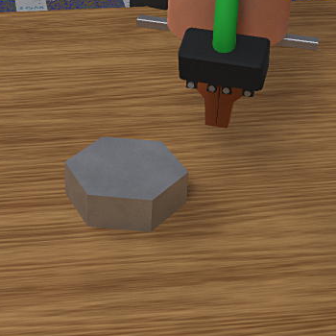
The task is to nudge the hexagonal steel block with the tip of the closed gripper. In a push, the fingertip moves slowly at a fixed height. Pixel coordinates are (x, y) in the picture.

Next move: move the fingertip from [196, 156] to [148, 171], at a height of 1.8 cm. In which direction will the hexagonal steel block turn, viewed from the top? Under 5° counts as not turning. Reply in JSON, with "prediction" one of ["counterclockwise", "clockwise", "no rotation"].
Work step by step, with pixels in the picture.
In the picture, it goes mostly left.
The center of mass is at [125, 182]. Projected to the push's height, it's at [125, 177].
The push's line passes through the center of mass.
Pushing left, through the center of mass, slides it with almost no turn.
Answer: {"prediction": "no rotation"}
